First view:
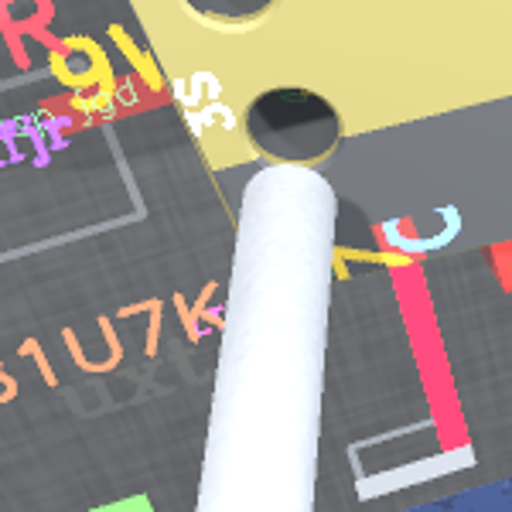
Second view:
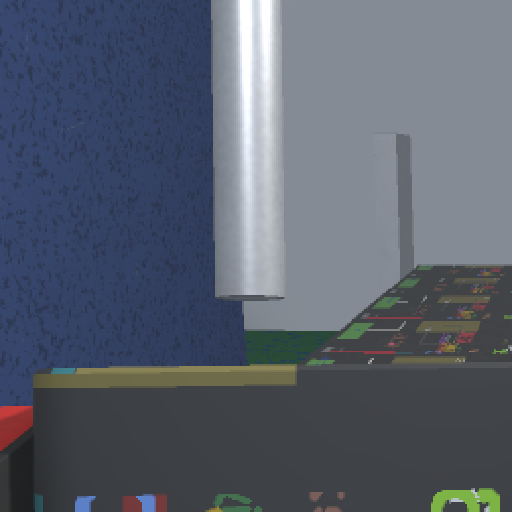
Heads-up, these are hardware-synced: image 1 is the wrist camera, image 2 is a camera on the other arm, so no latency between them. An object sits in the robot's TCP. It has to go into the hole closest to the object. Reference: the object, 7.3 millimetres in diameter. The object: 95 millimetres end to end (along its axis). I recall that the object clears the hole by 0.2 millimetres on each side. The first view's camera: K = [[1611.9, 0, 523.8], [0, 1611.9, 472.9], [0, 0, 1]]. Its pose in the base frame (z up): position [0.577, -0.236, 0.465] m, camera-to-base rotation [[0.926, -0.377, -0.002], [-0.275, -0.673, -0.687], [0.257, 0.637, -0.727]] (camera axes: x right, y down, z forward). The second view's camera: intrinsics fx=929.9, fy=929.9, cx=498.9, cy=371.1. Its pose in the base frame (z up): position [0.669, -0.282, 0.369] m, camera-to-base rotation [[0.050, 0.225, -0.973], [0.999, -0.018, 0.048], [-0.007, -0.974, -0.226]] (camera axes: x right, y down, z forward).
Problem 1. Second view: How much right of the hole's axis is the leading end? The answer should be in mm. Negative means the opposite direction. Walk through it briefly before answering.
Leading end at (250, 298), hole at (265, 368)
Gap along the axis ≈ 7.6 mm
Pushed straight in, it lands at (251, 368)
Its miss has a component of 14.2 px left
Scale that way ≈ 9.57 px/mm
Offset = 14.2 / 9.57 = 1.5 mm
=> -1.5
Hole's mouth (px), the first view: (292, 132)
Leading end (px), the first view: (289, 203)
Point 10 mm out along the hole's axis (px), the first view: (284, 204)
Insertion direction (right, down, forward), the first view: [-0.04, -0.70, 0.71]
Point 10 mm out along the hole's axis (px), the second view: (264, 275)
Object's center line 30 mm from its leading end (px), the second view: (246, 21)
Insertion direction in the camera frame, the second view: [0.01, 1.00, 0.00]
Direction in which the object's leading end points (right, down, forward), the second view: [0.01, 1.00, 0.00]
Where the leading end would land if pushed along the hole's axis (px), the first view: (295, 149)
